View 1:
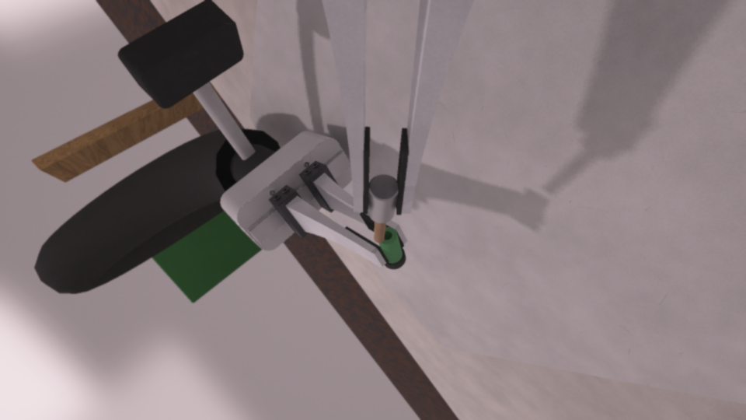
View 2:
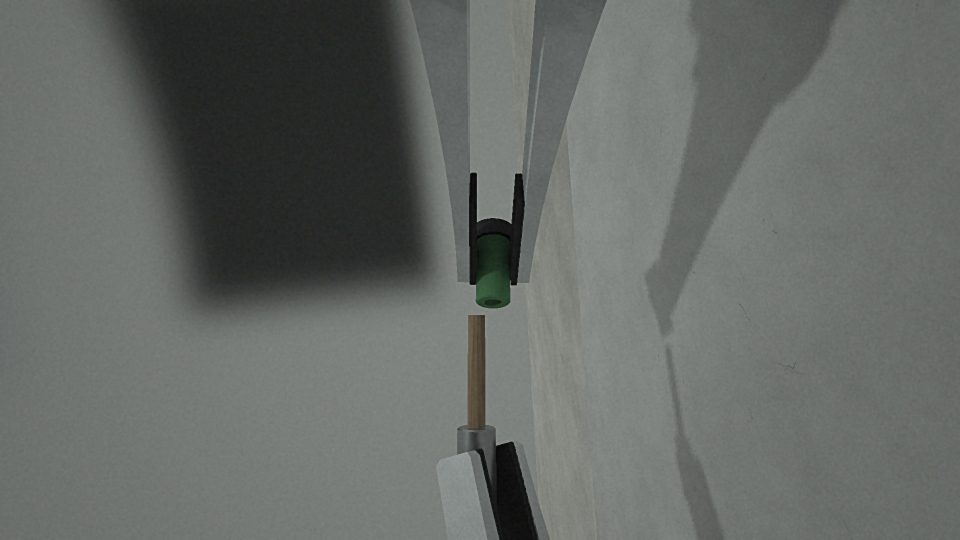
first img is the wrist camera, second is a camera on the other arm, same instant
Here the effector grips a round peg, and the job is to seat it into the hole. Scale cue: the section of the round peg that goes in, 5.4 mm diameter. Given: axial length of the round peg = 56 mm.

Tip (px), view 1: [378, 238]
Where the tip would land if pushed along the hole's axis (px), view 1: [380, 242]
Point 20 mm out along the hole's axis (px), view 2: [493, 365]
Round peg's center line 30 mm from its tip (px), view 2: [476, 415]

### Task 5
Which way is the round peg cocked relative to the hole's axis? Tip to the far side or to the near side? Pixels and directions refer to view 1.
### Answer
Far side
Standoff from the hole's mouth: 4 mm
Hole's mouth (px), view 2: [493, 302]
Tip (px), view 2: [476, 315]
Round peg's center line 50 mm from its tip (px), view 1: [383, 194]
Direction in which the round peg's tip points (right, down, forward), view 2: [0.00, -0.98, 0.17]
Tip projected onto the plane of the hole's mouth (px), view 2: [476, 302]

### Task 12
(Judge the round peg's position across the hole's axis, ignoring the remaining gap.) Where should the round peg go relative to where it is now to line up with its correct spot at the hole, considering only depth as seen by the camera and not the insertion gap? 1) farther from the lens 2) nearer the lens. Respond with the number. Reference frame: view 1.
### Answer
1

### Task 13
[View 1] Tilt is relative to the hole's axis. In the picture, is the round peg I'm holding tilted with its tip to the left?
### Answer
Yes
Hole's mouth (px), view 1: [387, 235]
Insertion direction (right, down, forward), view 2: [0.01, -0.90, 0.44]
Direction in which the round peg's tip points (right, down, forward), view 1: [-0.02, 0.42, 0.91]
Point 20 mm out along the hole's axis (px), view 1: [380, 214]

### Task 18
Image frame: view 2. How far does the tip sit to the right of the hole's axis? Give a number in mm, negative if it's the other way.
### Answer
-5

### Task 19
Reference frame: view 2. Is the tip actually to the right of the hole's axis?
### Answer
No

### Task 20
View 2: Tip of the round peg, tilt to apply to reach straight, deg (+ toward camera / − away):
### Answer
-16°

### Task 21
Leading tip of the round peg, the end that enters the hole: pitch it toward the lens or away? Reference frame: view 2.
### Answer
Away
